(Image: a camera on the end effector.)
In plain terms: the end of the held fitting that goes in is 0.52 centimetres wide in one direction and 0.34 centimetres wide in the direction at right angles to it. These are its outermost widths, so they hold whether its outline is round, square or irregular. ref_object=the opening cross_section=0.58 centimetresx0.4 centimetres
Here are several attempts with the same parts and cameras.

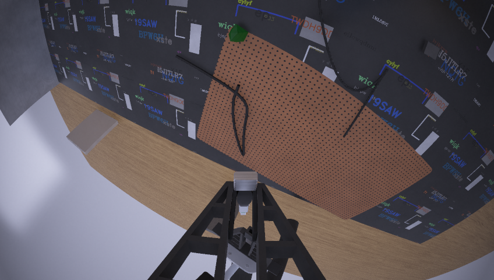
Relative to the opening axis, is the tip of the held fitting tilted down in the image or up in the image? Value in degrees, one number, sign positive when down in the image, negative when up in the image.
0
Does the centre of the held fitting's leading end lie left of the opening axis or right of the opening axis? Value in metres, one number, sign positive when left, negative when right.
0.010
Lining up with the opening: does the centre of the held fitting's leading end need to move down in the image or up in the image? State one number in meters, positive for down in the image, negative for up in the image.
-0.001
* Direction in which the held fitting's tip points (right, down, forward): [-0.04, 0.63, 0.77]

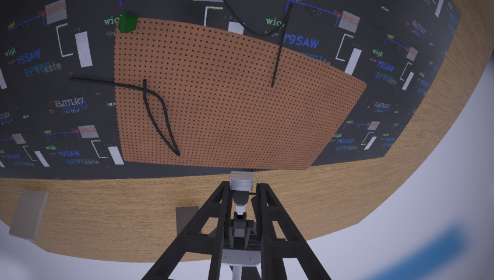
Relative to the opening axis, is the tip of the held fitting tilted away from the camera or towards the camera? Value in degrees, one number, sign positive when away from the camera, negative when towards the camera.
0
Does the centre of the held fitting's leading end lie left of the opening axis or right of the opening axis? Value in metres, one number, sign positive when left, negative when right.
0.000
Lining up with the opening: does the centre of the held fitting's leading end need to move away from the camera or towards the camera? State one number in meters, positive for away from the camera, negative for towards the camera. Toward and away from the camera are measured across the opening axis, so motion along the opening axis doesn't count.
0.000
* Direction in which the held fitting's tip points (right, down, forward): [-0.04, 0.63, 0.78]

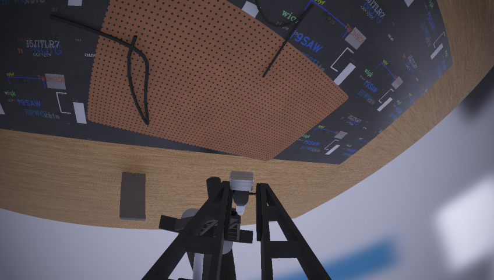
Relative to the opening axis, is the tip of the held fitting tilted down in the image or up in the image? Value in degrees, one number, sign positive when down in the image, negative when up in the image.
6
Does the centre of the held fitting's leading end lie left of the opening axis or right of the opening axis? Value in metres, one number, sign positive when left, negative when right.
-0.005
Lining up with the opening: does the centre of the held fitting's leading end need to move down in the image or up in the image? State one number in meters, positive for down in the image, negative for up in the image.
0.000
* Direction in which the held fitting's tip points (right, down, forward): [-0.04, 0.63, 0.78]

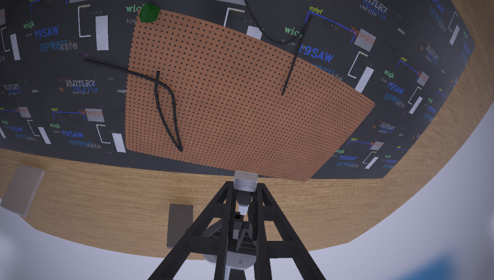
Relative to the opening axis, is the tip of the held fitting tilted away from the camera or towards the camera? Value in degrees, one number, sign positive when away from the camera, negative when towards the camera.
2
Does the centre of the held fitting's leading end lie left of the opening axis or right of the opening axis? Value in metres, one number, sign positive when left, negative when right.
-0.004
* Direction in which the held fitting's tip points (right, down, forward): [-0.04, 0.63, 0.78]

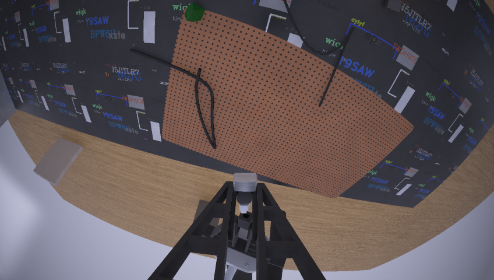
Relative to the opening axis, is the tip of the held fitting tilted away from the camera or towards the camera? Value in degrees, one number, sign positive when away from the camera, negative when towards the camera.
5
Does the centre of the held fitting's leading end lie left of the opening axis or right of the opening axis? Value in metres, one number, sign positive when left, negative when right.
0.002
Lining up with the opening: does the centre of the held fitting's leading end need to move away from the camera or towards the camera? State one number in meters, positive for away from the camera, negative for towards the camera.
0.001
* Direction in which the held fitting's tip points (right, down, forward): [-0.02, 0.60, 0.80]

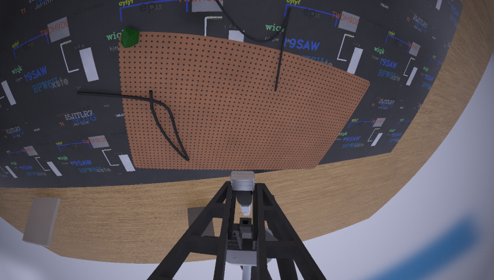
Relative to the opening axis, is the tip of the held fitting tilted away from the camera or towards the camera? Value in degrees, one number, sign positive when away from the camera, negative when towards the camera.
-2
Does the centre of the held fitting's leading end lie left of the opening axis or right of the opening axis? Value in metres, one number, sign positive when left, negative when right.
-0.001
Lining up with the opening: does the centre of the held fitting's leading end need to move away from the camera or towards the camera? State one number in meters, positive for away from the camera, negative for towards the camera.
0.000
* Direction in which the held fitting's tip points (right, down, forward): [0.04, 0.64, 0.77]

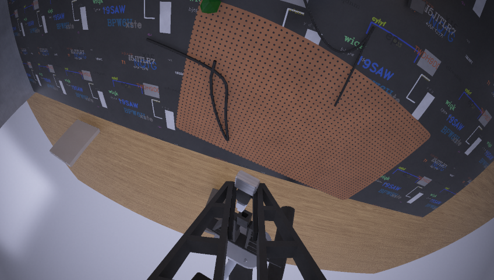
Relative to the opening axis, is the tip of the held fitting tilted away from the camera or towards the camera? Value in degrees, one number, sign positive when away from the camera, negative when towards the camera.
3
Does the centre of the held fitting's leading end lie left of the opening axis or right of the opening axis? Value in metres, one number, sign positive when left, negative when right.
0.004
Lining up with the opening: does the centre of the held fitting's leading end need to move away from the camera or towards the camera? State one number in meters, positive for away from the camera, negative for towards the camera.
-0.001
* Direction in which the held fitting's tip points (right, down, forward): [-0.10, 0.57, 0.82]

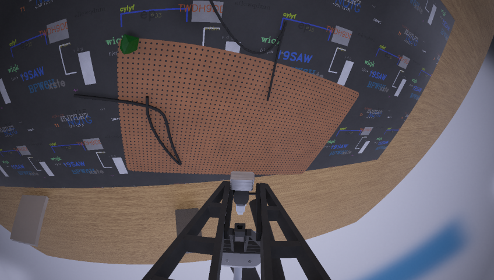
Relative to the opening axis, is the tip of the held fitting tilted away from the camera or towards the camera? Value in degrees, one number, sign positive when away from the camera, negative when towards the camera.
0
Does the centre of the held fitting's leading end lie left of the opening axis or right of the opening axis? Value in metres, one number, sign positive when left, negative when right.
0.000
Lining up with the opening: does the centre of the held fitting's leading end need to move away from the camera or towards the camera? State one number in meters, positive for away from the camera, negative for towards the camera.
0.000
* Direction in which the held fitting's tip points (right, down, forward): [-0.04, 0.63, 0.78]
